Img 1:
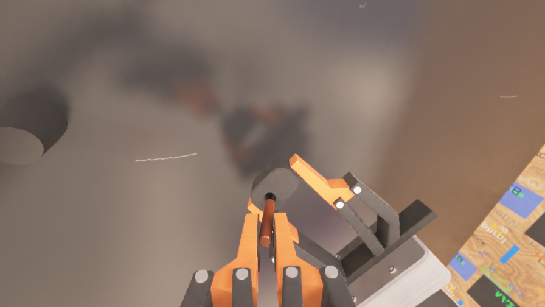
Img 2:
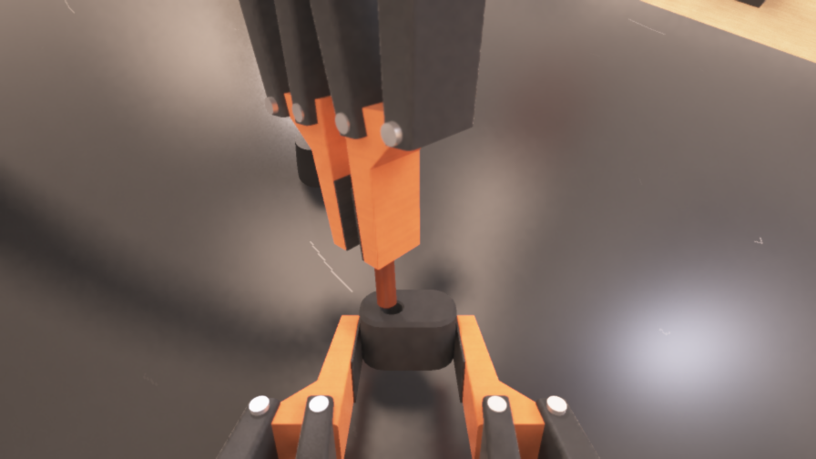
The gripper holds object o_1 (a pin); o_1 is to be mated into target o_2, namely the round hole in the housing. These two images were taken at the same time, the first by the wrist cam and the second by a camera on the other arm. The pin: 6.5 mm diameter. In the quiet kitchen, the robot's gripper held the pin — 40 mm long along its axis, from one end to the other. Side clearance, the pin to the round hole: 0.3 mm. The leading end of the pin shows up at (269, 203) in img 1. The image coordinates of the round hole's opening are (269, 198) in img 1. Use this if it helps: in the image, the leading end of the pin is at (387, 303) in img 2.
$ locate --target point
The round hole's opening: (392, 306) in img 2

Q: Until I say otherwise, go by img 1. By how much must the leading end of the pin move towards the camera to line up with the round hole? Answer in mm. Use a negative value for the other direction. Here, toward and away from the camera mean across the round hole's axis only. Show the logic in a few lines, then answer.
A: Img 1: tip at (269, 203), round hole at (269, 198)
Img 2: tip at (387, 303), round hole at (392, 306)
Let g be the gap along the axis, d the offset away from img 1's camera, and s the offset to the right in img 1
s ≈ 0.1 mm
In img 1 it looks 3.1 mm out along the axis: 0.44 g + 0.9 d = 3.1
In img 2 it looks 1.1 mm out along the axis: 0.8 g - 0.39 d - 0.45 s = 1.1
Solving: g = 2.5 mm, d = 2.2 mm
Answer: 2.2
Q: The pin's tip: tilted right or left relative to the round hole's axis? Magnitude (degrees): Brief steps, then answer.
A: Tip at (269, 203)
30 mm back along its center line: (266, 230)
If it were straight, that would be at (269, 230)
The difference has a component of 3.2 px left
At about 1.95 px/mm, that's 3.2 / 1.95 = 1.6 mm
Its back end leans asin(1.6 / 30) = 3° that way, so its tip points right
Answer: 3° right
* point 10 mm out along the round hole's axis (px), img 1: (269, 205)
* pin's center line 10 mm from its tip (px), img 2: (385, 277)
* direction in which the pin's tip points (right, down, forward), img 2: [0.04, 0.92, 0.38]
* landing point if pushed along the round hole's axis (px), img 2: (387, 309)
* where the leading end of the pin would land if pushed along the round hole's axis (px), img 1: (270, 201)
